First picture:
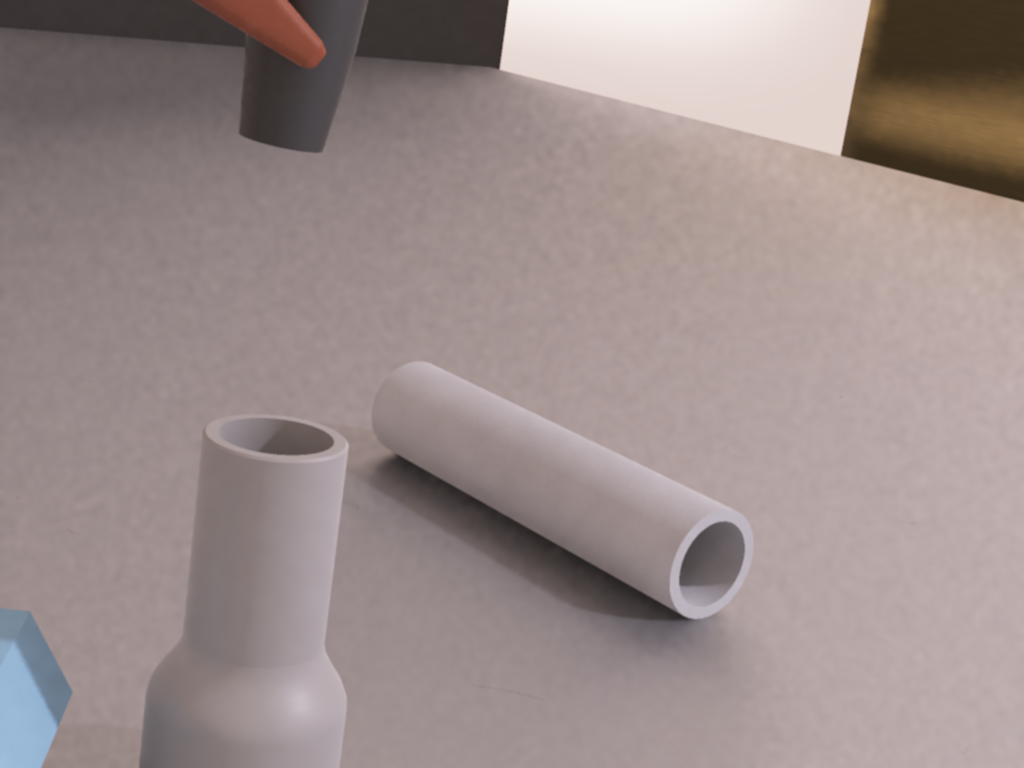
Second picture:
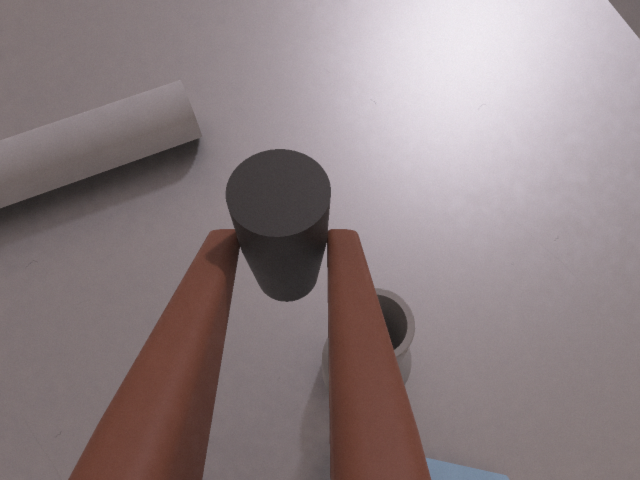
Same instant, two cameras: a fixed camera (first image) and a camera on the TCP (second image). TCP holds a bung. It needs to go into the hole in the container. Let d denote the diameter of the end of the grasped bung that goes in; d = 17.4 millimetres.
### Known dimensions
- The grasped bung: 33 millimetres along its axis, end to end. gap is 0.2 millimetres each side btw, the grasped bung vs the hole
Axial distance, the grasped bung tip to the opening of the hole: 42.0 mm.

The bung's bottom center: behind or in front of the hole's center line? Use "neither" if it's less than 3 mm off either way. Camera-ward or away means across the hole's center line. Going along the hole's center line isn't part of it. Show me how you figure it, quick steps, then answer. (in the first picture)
The first picture: bottom at (281, 142), hole at (276, 436)
The second picture: bottom at (287, 273), hole at (376, 324)
Let g be the gap along the axis, d the offset away from the first picture's camera, and s the offset to the right in the first picture
s ≈ -4.2 mm
In the first picture it looks 46.9 mm out along the axis: 0.95 g + 0.31 d = 46.9
In the second picture it looks -22.0 mm across the axis (right is positive): -0.99 d - 0.14 s = -22.0
Solving: g = 41.9 mm, d = 22.8 mm
Answer: Behind

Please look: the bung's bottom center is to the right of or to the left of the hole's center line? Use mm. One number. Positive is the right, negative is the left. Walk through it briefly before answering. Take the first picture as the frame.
Bottom at (281, 142), hole at (276, 436)
Gap along the axis ≈ 42.0 mm
Pushed straight in, it lands at (254, 391)
Its miss has a component of 26.4 px to the left
Scale that way ≈ 6.3 px/mm
Offset = 26.4 / 6.3 = 4.2 mm
Answer: -4.2

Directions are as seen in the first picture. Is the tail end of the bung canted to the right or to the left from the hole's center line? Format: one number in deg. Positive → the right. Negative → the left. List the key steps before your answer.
Bottom at (281, 142)
20 mm back along its center line: (305, 17)
If it were straight, that would be at (294, 15)
The difference has a component of 11.4 px to the right
At about 6.43 px/mm, that's 11.4 / 6.43 = 1.8 mm
Its tail end leans asin(1.8 / 20) = 5° that way, so its bottom points to the left
Answer: 5
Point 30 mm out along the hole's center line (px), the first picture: (297, 246)
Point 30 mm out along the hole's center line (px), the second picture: (386, 289)
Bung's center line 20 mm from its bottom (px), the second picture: (282, 228)
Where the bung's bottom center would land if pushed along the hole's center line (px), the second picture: (296, 325)

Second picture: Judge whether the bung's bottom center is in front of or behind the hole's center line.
In front

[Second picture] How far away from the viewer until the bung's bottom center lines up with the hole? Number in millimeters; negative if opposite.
2.1

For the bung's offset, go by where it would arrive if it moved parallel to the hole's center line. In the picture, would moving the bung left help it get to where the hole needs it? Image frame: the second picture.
No
